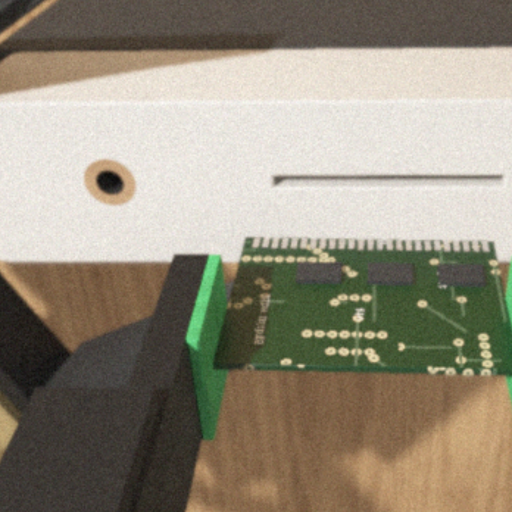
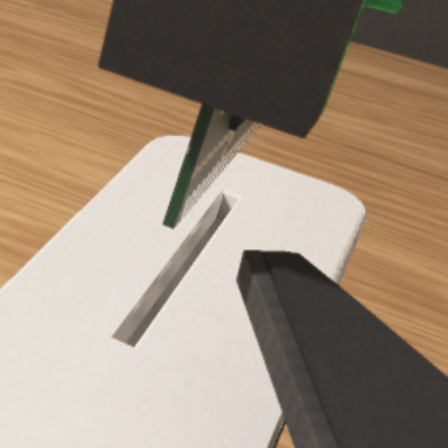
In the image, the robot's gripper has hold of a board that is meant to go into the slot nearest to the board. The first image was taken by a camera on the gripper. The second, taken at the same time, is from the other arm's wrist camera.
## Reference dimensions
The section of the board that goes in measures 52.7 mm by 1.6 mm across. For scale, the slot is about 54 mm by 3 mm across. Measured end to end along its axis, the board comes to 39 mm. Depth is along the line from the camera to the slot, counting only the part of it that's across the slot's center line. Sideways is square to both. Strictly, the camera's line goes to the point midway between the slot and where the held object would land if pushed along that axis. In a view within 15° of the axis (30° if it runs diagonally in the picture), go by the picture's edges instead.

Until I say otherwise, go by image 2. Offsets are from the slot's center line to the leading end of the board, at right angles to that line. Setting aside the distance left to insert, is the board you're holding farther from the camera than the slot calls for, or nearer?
Nearer
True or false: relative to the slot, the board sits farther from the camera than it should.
False
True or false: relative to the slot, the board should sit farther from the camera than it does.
True
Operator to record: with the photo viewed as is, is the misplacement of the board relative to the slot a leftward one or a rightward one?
Rightward
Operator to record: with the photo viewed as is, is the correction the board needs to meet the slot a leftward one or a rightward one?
Leftward
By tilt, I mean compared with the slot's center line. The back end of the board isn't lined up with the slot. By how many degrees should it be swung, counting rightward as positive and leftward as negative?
-2°
